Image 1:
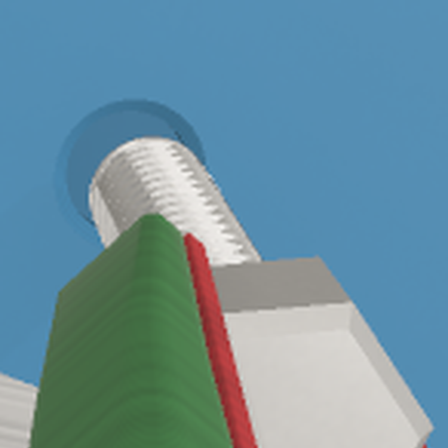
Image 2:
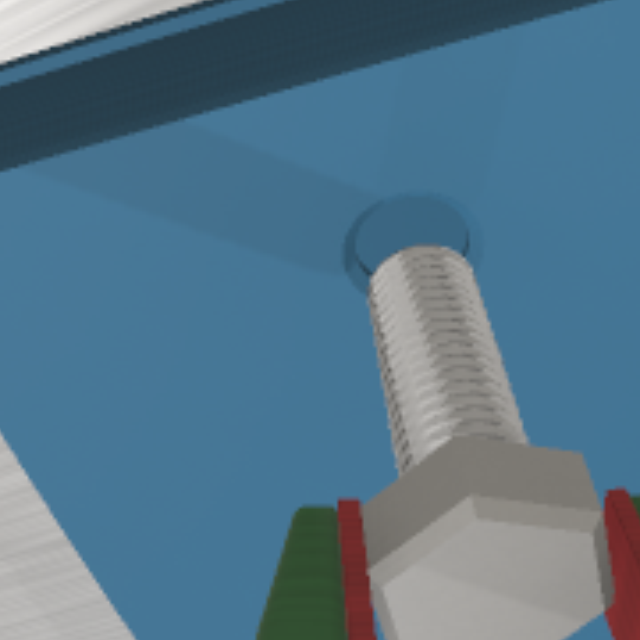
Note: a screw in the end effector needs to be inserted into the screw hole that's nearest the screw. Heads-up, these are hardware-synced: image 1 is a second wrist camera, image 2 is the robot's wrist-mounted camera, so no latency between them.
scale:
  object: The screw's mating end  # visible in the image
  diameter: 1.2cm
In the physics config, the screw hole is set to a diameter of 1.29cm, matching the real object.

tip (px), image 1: [149, 192]
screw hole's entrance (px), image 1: [130, 176]
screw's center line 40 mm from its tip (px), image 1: [258, 412]
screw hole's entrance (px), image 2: [413, 251]
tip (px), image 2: [421, 289]
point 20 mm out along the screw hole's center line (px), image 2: [436, 372]
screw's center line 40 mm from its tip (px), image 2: [486, 556]
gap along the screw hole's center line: 6.3 mm
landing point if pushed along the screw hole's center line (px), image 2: [414, 254]
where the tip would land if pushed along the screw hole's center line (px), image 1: [132, 172]
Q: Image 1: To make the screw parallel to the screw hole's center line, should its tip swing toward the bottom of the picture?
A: yes
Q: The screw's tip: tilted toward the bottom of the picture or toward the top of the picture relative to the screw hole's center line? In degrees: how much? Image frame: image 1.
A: up, 4°
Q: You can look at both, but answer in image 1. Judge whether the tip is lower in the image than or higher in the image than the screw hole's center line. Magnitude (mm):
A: higher, 0.4 mm
